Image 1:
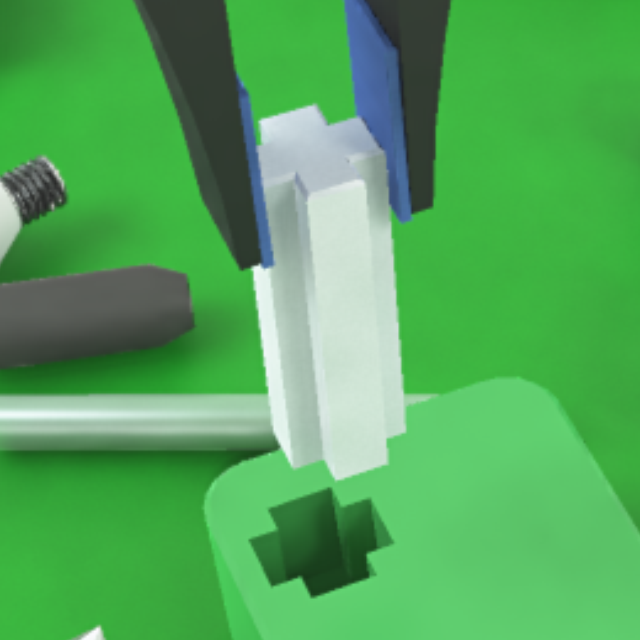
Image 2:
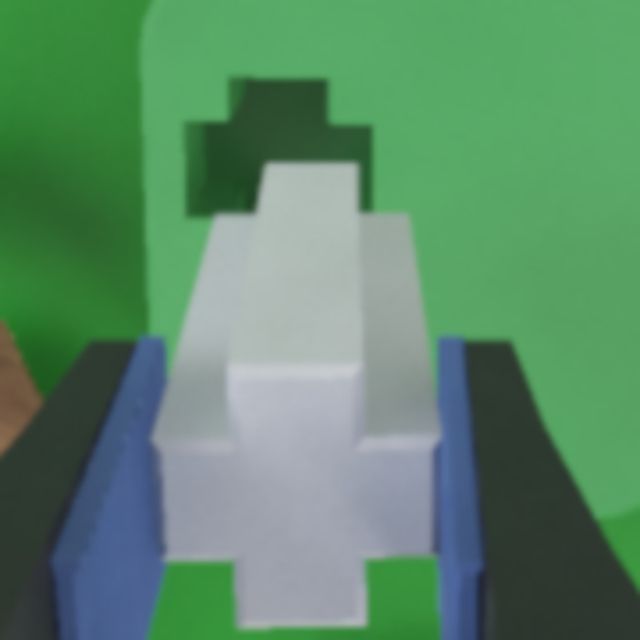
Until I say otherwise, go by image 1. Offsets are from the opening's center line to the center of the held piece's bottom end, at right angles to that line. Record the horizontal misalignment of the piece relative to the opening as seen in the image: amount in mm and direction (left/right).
6 mm right

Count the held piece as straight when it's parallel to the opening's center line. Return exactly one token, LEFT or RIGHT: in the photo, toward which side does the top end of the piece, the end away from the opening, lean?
RIGHT

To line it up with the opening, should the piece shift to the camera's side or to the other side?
the other side

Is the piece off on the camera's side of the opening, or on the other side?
the camera's side

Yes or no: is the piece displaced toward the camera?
Yes
